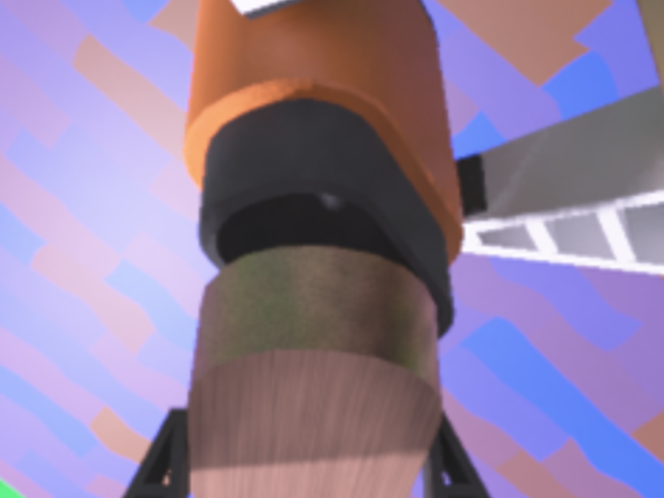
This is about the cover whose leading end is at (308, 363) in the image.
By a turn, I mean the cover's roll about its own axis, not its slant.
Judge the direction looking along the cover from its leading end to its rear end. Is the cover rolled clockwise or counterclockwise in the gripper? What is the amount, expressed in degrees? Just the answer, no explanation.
5 degrees counterclockwise

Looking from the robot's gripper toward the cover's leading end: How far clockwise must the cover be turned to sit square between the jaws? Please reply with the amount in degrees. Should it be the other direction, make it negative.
-5
